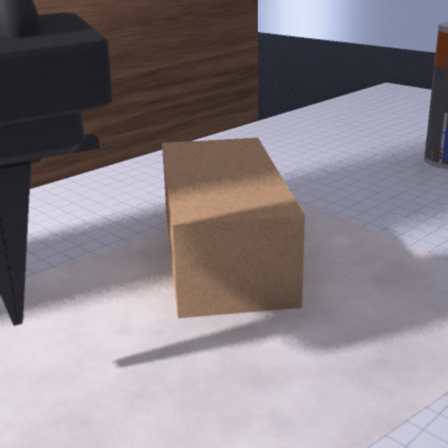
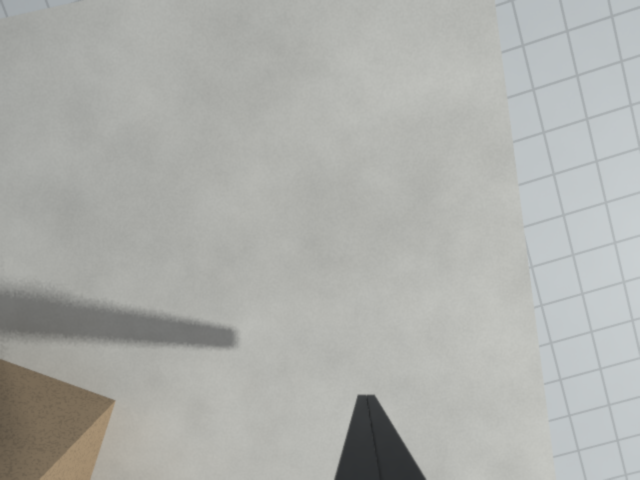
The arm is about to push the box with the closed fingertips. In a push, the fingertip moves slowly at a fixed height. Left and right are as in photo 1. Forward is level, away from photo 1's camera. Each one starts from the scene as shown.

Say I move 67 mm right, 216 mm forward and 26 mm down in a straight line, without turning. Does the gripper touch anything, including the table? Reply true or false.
true

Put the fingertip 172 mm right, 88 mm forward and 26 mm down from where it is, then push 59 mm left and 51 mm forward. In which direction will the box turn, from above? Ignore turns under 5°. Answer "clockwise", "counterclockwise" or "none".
clockwise

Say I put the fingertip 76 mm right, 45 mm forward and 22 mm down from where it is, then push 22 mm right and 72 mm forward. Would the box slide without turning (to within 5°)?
Yes

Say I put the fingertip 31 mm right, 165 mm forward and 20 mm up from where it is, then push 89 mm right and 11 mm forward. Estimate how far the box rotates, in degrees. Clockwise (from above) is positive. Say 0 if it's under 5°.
32

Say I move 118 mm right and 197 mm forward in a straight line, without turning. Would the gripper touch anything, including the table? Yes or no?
Yes

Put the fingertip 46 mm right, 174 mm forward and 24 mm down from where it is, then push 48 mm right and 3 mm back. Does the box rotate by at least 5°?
Yes.

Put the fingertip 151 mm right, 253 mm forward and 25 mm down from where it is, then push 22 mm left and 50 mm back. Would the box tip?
No

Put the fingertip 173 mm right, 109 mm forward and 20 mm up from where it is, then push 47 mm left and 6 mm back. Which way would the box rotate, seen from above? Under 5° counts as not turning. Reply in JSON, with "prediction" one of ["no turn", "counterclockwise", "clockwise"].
{"prediction": "clockwise"}
